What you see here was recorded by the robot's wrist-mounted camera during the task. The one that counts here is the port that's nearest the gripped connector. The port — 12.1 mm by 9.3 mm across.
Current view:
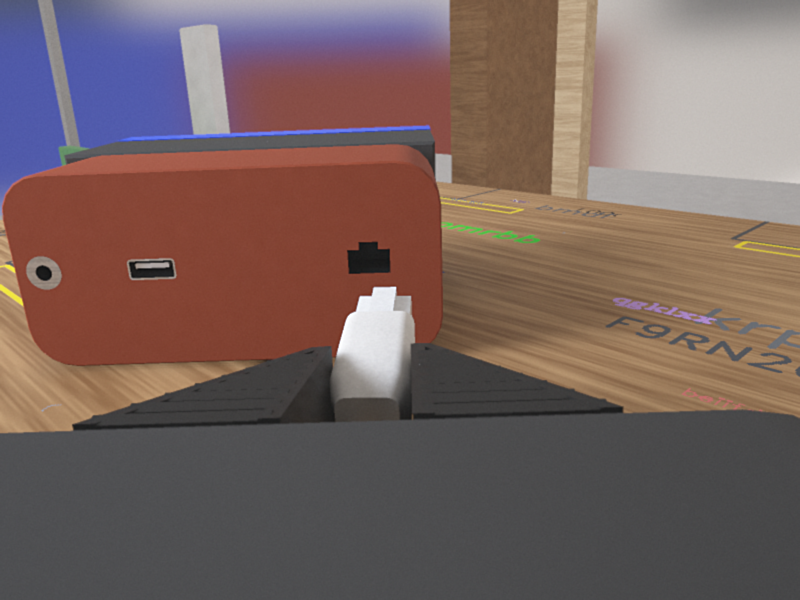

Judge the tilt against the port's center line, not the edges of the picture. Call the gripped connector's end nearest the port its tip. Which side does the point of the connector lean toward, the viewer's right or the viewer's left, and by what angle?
The viewer's right, 2°

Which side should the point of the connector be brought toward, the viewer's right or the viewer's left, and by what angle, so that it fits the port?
The viewer's left, 2°

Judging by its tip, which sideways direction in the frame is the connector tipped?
Right

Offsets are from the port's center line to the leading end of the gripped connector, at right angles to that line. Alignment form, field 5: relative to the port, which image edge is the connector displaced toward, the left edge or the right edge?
Right edge

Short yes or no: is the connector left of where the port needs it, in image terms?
No

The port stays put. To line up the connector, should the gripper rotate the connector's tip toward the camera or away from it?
Rotate the tip 6° away from the camera.

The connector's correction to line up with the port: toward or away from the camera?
Away

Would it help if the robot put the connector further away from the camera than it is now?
Yes
